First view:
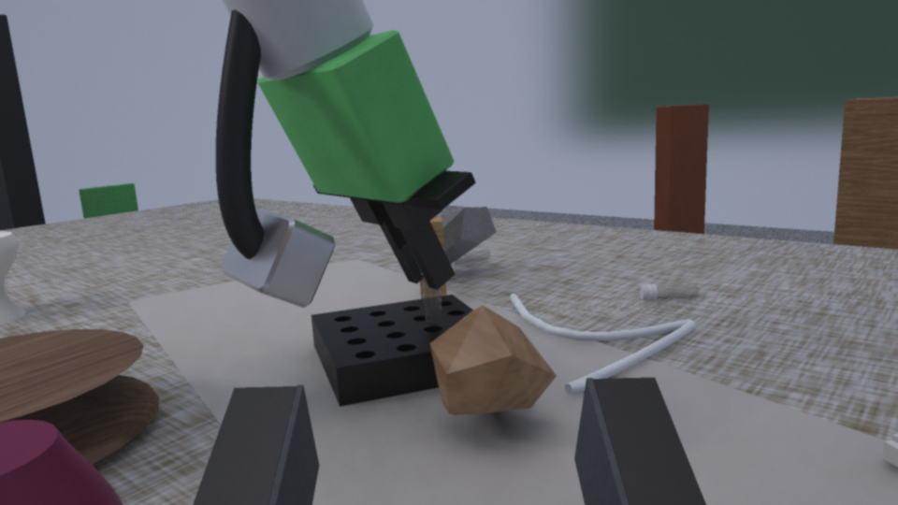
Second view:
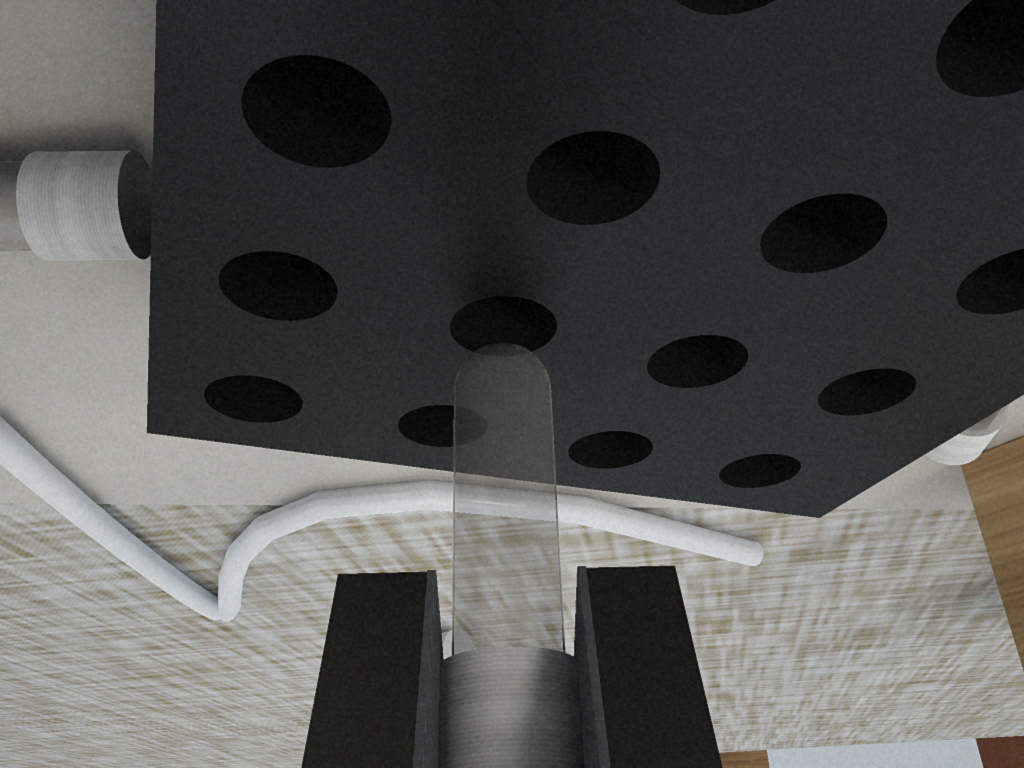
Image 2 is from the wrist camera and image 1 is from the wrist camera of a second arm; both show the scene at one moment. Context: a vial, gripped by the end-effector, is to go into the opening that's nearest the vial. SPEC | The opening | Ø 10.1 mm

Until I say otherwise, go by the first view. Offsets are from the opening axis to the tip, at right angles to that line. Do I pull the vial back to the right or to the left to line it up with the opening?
left
